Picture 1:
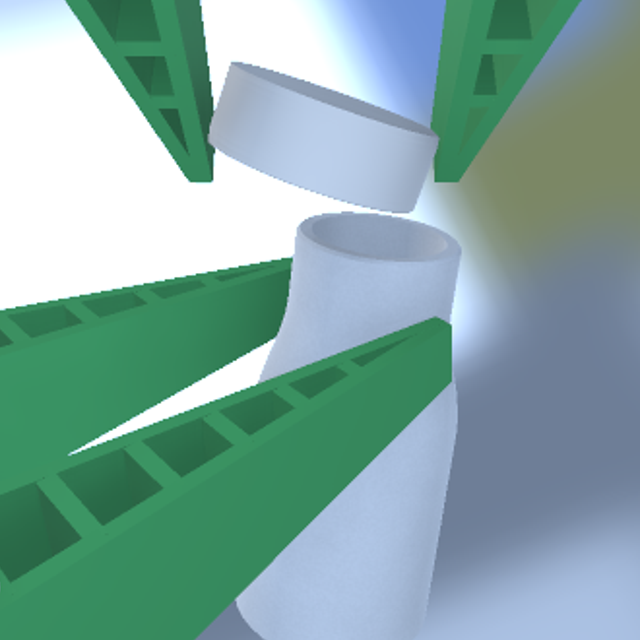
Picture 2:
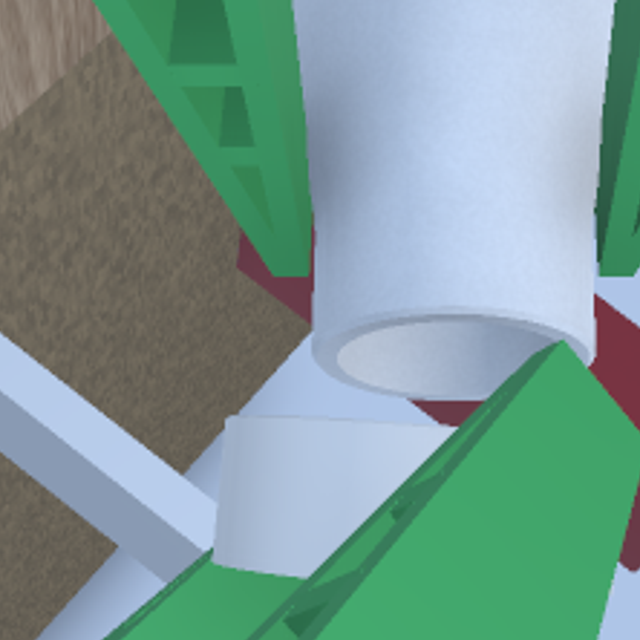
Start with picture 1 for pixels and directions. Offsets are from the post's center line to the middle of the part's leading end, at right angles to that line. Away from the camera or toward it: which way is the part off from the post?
toward
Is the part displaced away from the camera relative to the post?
No
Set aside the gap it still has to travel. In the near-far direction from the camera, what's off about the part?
It's too near the camera.
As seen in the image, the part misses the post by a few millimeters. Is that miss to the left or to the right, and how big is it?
To the left, 16.0 mm
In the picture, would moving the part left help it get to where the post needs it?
No
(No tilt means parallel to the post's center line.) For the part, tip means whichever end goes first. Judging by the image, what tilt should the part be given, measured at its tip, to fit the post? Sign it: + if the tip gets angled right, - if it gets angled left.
13°
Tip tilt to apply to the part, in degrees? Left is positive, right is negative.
-13°
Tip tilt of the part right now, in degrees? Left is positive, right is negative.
+13°
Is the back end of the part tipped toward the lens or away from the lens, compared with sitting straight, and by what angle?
Away from the lens, 5°
